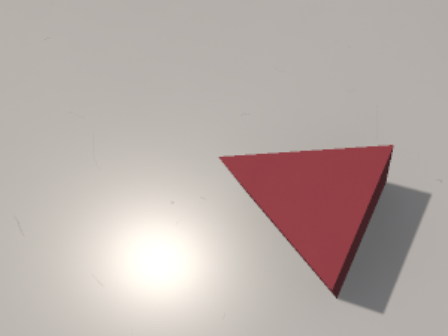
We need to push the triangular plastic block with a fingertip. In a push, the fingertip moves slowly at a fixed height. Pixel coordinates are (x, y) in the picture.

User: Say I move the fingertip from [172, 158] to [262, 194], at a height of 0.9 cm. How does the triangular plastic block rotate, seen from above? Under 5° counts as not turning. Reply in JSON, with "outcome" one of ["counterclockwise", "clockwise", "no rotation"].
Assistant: {"outcome": "no rotation"}
